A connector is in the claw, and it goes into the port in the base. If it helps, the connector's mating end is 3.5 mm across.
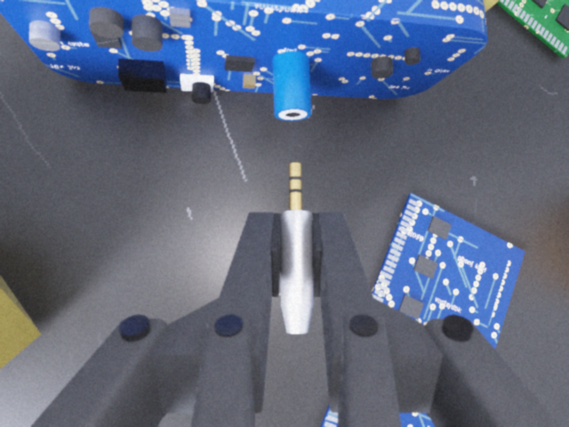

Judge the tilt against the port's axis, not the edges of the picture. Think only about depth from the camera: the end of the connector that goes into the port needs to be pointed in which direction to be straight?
Toward the camera
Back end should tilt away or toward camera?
away
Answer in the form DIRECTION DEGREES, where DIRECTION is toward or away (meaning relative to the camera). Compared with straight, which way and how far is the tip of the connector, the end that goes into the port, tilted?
away 4
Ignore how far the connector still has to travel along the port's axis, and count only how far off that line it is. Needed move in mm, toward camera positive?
6.3 mm
